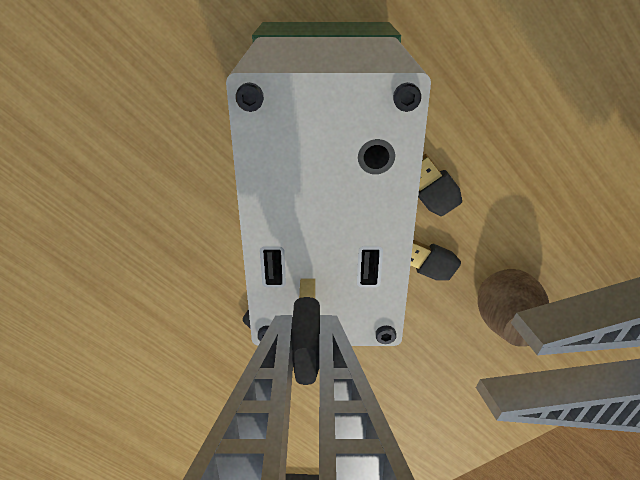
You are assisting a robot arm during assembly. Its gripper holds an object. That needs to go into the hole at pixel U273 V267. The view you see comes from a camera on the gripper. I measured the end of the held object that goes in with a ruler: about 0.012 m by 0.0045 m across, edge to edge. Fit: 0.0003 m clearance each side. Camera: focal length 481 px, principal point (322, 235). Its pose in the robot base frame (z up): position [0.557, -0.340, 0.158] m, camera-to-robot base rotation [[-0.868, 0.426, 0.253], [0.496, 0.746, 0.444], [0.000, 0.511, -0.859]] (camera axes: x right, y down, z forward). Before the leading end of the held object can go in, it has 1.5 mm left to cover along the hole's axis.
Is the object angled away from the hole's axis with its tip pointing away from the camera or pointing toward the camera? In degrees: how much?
Away, 0.1°

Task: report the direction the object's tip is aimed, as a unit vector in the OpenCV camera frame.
[0.00, -0.51, 0.86]

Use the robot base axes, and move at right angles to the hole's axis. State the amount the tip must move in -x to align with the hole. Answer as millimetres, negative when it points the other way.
-5

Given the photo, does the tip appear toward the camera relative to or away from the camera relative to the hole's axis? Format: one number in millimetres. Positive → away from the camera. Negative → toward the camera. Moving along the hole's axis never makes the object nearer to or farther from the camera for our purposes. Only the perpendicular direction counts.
8

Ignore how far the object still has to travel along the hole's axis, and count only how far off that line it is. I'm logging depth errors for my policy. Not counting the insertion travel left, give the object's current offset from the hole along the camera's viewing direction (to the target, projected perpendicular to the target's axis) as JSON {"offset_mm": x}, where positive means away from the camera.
{"offset_mm": 8}

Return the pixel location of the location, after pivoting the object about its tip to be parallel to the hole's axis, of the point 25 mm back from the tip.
(305, 354)

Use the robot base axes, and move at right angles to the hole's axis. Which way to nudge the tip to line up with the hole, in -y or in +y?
-y

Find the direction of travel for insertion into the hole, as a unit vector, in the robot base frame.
[0.00, 0.00, -1.00]

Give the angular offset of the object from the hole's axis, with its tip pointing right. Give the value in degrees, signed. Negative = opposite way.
0.0

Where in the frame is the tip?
(308, 294)

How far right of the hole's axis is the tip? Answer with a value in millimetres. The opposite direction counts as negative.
11

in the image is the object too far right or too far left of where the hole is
too far right

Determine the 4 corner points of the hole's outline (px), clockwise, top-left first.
(263, 249), (280, 249), (282, 284), (265, 284)

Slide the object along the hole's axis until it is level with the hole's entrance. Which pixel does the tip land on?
(308, 291)

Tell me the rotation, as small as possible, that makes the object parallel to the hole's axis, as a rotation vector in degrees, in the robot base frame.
[0, 0, 0]
